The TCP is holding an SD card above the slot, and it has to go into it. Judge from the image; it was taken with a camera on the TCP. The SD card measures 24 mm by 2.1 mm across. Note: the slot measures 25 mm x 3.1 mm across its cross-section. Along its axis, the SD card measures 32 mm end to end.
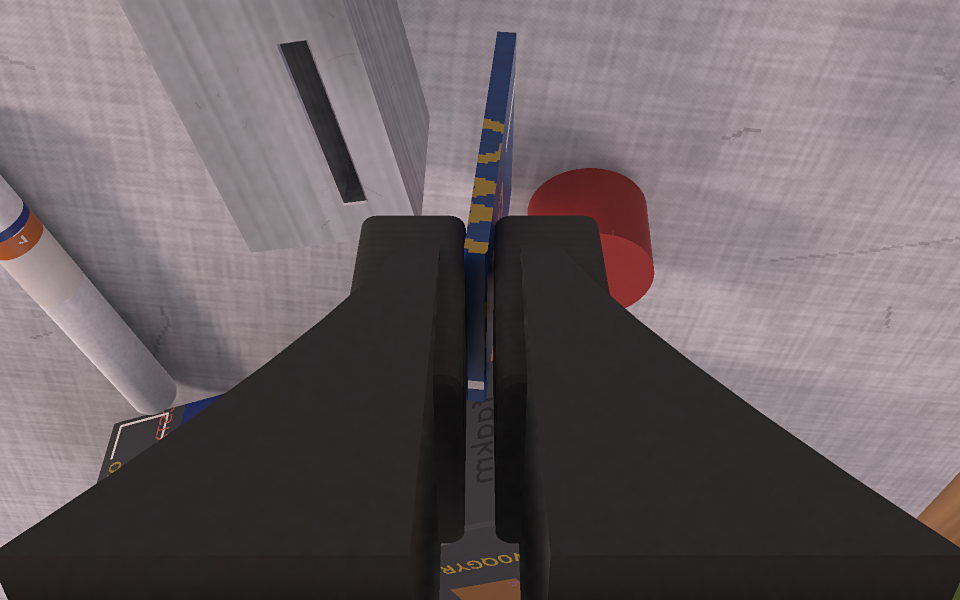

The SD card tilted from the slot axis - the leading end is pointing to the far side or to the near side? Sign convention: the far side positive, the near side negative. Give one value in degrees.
-1

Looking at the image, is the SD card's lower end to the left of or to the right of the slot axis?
Right

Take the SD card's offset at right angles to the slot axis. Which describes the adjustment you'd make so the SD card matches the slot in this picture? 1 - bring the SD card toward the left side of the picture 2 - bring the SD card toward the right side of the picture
1

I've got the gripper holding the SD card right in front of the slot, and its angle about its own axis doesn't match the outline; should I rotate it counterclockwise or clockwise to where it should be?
Rotate it 11° counterclockwise.

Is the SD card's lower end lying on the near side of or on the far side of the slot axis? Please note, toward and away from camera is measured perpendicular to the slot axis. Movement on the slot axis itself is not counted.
Near side

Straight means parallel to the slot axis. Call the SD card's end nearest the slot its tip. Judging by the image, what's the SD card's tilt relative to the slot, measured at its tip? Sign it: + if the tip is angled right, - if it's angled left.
5°
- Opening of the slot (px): (326, 129)
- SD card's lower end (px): (504, 116)
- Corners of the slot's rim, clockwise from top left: (279, 45), (305, 41), (366, 201), (343, 204)
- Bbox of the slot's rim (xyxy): [279, 41, 366, 204]
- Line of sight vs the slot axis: 42°
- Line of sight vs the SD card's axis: 41°

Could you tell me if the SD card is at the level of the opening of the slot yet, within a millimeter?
Yes
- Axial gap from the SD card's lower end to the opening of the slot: 0 mm
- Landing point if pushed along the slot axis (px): (504, 114)
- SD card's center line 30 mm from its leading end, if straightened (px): (502, 316)
